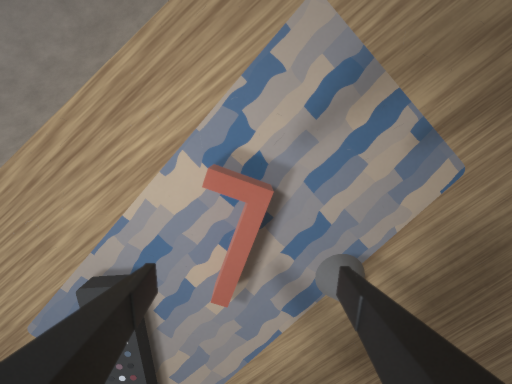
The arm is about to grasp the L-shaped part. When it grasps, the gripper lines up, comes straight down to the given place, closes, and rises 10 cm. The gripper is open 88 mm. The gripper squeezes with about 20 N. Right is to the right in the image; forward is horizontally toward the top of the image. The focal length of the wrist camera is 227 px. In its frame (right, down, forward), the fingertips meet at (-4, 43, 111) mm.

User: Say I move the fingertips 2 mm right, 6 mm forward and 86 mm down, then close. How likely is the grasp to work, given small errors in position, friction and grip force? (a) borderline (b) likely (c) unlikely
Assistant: a

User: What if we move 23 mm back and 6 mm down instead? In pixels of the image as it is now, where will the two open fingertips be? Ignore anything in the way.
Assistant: (166, 310) and (329, 312)
